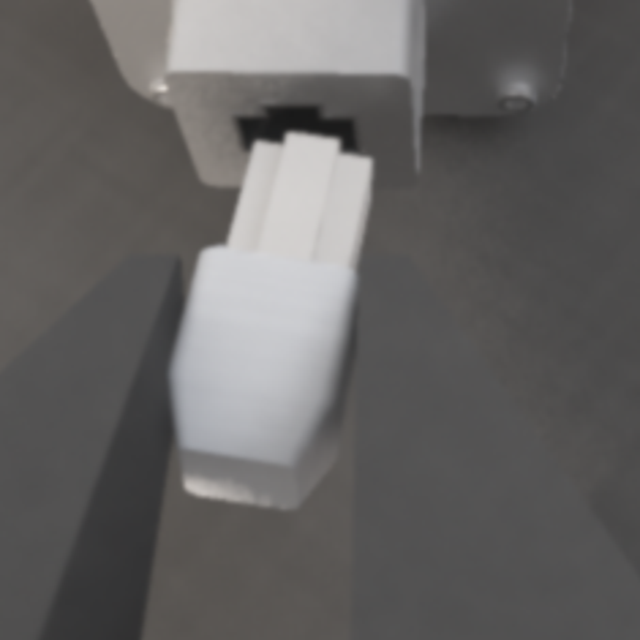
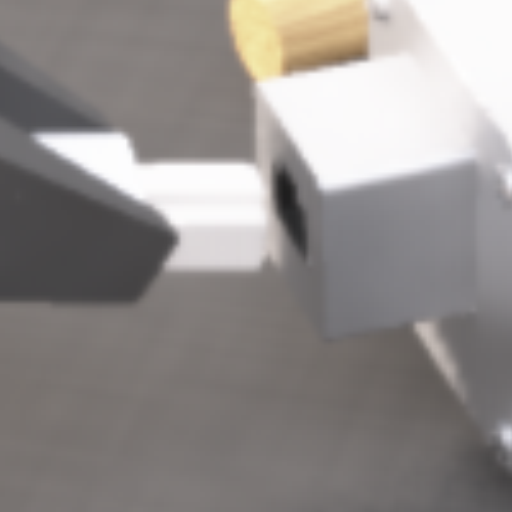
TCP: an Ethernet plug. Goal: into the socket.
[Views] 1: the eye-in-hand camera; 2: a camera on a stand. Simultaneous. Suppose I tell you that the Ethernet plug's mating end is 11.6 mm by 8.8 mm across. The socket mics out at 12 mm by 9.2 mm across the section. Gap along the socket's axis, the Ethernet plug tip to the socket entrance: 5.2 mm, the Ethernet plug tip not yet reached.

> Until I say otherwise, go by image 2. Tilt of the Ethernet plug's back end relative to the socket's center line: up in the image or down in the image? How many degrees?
up, 10.5 degrees
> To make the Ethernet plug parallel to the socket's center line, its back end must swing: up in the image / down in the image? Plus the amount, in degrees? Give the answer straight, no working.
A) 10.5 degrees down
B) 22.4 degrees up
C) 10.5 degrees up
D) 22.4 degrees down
A
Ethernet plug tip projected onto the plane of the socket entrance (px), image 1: (318, 123)
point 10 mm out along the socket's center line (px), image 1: (290, 221)
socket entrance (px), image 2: (290, 213)
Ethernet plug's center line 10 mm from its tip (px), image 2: (172, 217)
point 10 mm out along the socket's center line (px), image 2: (210, 229)
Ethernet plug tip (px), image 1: (314, 168)
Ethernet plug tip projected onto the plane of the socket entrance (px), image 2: (295, 207)
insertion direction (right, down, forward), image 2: [0.91, -0.25, 0.33]
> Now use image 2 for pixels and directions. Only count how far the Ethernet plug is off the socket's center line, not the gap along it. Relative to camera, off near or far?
Near
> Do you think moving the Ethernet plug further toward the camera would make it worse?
Yes
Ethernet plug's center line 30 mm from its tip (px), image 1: (249, 435)
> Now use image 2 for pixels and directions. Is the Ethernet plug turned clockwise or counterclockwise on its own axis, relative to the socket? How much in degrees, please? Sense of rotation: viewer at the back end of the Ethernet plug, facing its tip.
clockwise, 3.8 degrees
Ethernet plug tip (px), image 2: (254, 216)
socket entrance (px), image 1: (298, 134)
